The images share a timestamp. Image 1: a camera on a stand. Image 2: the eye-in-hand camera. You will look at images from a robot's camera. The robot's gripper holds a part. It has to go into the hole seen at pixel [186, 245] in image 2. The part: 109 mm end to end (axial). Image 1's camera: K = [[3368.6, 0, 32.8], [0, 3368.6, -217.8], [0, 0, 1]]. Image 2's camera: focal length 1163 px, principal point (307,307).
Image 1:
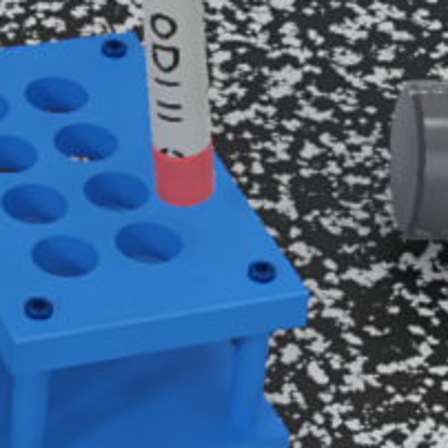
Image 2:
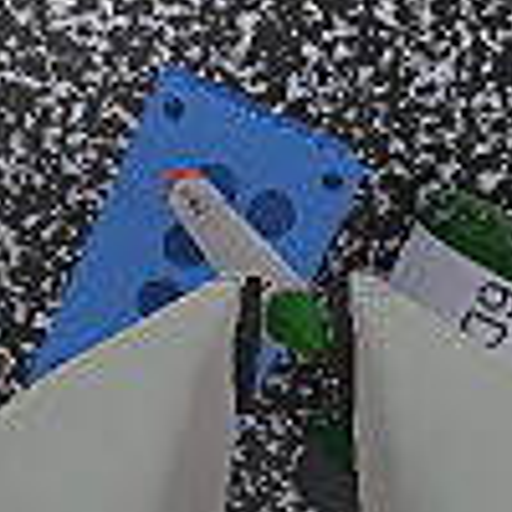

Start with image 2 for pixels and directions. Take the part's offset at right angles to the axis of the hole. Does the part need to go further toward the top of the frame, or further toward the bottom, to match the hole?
Further toward the bottom
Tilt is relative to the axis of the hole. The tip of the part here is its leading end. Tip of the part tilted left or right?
Left
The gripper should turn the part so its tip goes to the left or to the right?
So the tip goes to the right.
